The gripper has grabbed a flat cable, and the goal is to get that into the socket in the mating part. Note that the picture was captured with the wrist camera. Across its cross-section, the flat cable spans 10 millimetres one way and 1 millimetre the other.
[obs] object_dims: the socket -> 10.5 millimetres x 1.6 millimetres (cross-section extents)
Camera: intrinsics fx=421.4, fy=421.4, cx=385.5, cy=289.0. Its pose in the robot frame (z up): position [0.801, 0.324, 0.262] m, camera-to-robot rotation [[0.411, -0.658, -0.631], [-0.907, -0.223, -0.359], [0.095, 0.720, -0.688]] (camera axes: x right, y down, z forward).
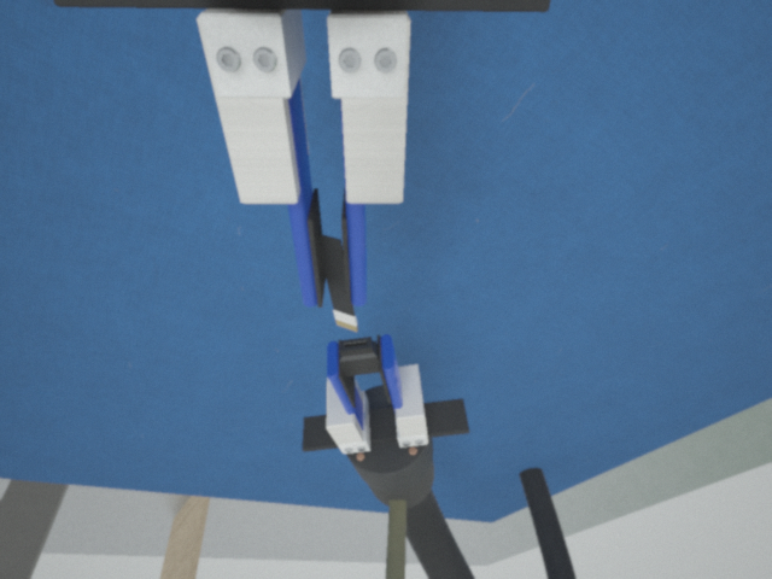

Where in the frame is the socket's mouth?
(355, 343)

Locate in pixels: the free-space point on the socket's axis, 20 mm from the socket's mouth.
(347, 320)

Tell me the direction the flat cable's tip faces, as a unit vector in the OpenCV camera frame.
[0.06, 0.68, 0.73]

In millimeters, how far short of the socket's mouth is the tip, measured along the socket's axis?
18.2 mm

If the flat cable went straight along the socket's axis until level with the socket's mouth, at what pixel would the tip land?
(355, 348)

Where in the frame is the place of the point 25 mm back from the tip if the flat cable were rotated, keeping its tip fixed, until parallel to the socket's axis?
(334, 292)

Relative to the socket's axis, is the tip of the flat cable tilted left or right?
left

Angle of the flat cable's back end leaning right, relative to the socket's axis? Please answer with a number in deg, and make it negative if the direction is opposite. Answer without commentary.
4.8

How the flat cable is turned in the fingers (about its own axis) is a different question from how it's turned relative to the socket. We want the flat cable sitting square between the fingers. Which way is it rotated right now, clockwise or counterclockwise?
Right now it's rotated clockwise, by 27.5°.

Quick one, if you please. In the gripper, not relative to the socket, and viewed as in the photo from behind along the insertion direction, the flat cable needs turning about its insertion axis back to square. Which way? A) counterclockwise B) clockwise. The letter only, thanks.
A

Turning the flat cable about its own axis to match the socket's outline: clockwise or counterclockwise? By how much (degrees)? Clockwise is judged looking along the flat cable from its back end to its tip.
29.4° counterclockwise

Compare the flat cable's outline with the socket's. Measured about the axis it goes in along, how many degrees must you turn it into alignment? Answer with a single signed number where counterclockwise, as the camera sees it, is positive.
+29.4 degrees

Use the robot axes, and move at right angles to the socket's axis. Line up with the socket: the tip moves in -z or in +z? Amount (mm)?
2.5 mm -z

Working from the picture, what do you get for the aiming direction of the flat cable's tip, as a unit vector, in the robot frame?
[-0.88, -0.47, -0.01]

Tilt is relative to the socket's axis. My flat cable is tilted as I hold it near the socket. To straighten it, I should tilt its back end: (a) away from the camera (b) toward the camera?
b

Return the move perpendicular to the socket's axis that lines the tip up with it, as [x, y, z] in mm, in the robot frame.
[0.4, -0.3, -2.5]

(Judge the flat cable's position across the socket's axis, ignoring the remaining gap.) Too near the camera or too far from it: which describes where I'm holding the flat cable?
Too near the camera.
